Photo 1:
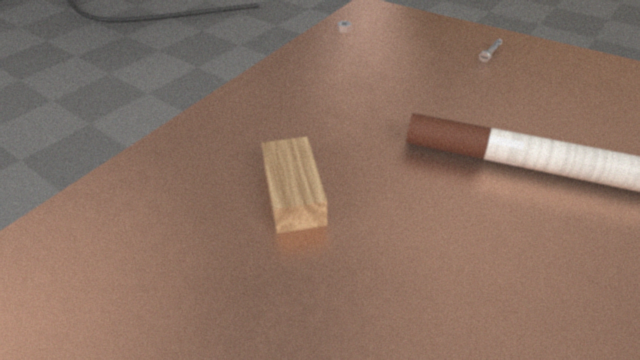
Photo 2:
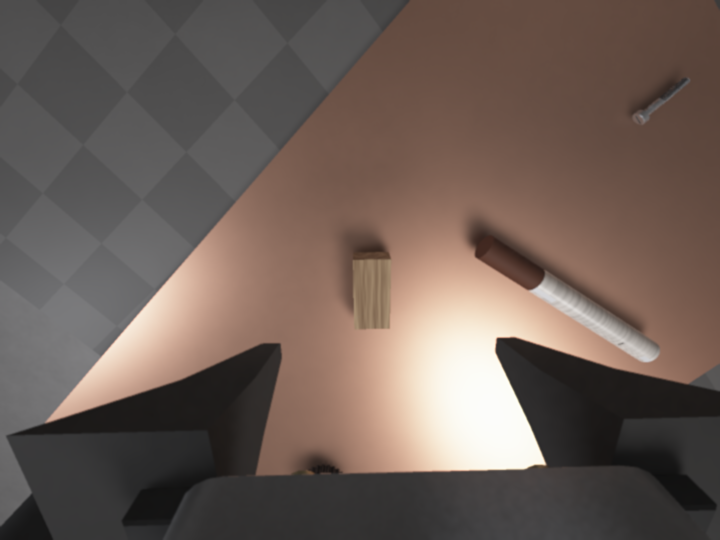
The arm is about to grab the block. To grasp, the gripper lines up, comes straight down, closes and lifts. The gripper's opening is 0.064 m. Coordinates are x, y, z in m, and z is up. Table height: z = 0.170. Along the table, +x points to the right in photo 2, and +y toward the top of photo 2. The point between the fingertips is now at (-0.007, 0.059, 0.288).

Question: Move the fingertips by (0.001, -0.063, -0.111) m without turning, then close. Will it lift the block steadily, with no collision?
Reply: No
